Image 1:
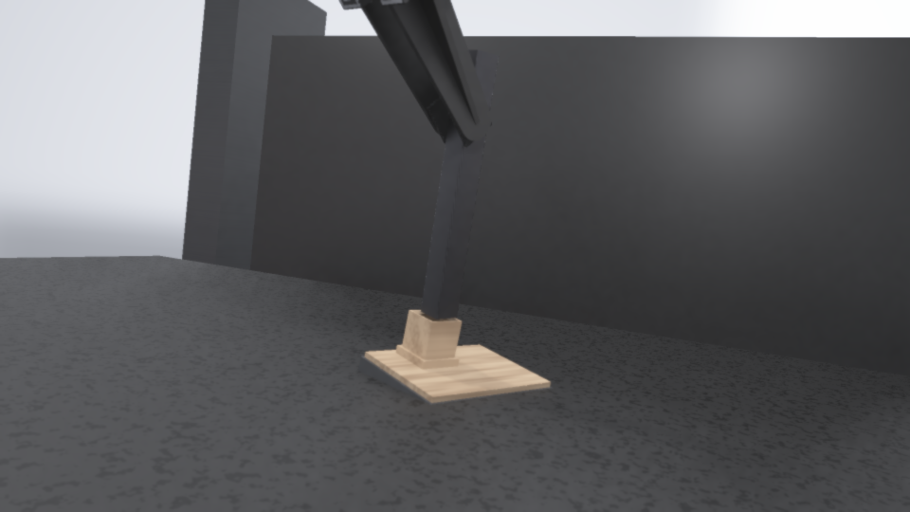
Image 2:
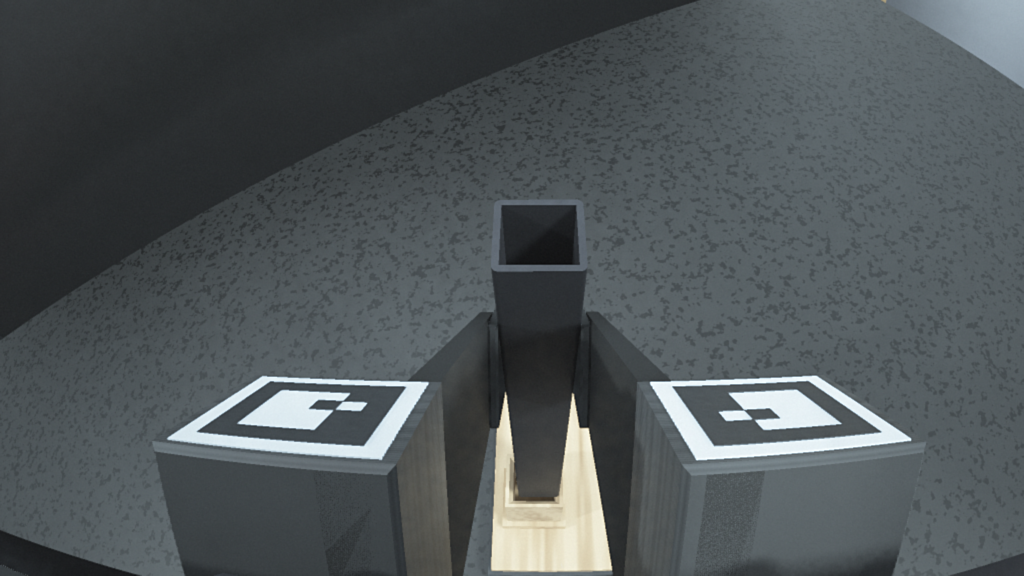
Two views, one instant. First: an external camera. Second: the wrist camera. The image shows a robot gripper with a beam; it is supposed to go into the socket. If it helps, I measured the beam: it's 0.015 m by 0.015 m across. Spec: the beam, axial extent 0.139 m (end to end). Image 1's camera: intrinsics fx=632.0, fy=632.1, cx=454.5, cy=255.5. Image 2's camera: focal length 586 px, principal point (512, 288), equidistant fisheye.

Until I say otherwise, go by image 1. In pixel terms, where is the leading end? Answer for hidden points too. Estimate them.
(438, 314)

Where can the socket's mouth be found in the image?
(435, 315)

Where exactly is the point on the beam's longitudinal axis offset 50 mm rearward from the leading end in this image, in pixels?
(452, 224)

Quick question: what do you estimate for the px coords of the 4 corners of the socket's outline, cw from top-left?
(415, 311), (437, 311), (455, 319), (433, 320)

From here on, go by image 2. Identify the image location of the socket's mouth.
(534, 480)

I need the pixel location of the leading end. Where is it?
(538, 477)

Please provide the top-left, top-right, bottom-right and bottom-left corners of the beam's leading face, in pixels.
(519, 458), (559, 458), (559, 496), (518, 496)

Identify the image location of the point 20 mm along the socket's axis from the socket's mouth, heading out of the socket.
(534, 461)

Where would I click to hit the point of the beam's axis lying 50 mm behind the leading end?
(539, 430)

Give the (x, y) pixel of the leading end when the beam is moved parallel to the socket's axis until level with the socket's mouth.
(538, 478)

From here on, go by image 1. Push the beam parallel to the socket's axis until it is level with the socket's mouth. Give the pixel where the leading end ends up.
(438, 316)

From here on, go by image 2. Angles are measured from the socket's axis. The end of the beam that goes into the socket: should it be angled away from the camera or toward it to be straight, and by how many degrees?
Toward the camera, 3.0°

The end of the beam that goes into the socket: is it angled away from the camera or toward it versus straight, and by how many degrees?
Away from the camera, 3.0°

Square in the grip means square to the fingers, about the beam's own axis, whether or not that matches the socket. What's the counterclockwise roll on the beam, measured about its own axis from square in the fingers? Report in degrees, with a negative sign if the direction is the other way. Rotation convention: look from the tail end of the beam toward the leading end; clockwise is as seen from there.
0.0

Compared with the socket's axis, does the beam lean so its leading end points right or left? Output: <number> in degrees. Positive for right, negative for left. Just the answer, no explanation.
+0.3

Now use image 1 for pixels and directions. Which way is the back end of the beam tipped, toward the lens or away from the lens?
Toward the lens
